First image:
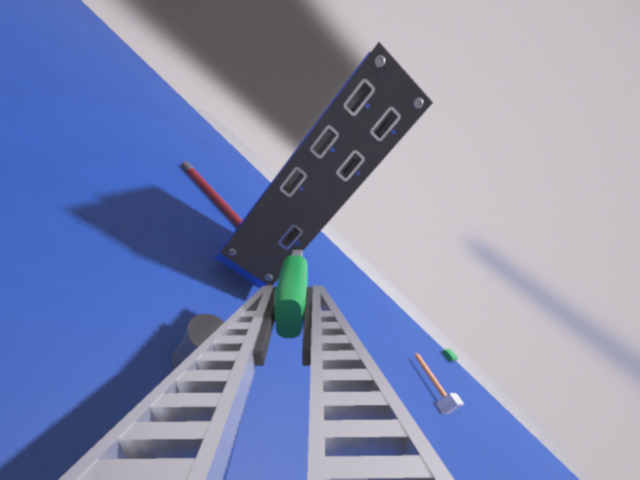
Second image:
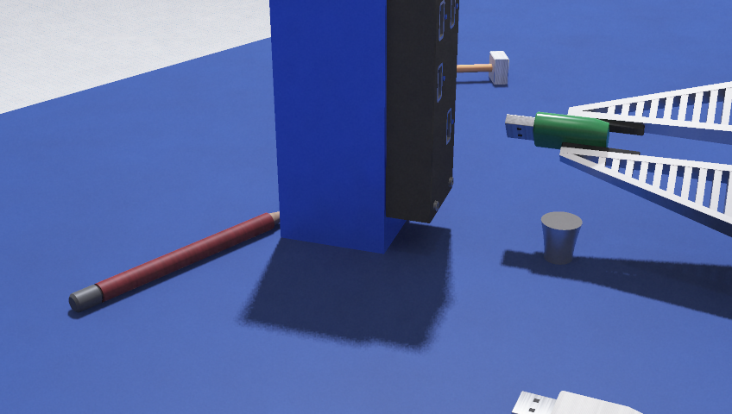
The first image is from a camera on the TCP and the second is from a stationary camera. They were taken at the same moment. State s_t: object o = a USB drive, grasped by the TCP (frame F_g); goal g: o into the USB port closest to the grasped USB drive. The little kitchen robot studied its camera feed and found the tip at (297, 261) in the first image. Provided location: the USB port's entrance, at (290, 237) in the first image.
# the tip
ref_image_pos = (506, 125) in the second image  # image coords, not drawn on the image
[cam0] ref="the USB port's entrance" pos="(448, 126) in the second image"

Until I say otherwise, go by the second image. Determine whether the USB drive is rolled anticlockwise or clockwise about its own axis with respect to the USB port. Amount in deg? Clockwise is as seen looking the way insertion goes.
anticlockwise, 39°

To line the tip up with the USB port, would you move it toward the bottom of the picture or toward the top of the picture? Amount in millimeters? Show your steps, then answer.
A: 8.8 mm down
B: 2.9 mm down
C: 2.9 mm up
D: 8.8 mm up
Tip at (506, 125), USB port at (448, 126)
Gap along the axis ≈ 23.0 mm
Pushed straight in, it lands at (452, 119)
Its miss has a component of 7.1 px toward the top of the picture
Scale that way ≈ 2.41 px/mm
Offset = 7.1 / 2.41 = 2.9 mm
Final answer: B

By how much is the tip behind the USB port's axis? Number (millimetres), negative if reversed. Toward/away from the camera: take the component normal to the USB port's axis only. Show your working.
The second image: tip at (506, 125), USB port at (448, 126)
The first image: tip at (297, 261), USB port at (290, 237)
Let g be the gap along the axis, d the offset away from the second image's camera, and s the offset downward in the second image
s ≈ -2.9 mm
In the second image it looks 23.8 mm out along the axis: 0.98 g + 0.22 d = 23.8
In the first image it looks 6.5 mm across the axis (right is positive): 0.72 d - 0.69 s = 6.5
Solving: g = 22.9 mm, d = 6.2 mm
Final answer: 6.2

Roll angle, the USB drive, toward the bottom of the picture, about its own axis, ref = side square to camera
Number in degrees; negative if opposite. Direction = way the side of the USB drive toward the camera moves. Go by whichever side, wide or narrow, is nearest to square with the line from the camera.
-29
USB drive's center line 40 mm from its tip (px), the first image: (288, 317)
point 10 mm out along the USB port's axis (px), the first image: (288, 243)
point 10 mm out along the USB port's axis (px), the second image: (472, 129)
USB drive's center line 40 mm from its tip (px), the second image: (605, 137)
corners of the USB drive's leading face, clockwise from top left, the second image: (506, 113), (509, 128), (507, 137), (504, 123)
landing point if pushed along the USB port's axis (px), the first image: (300, 244)
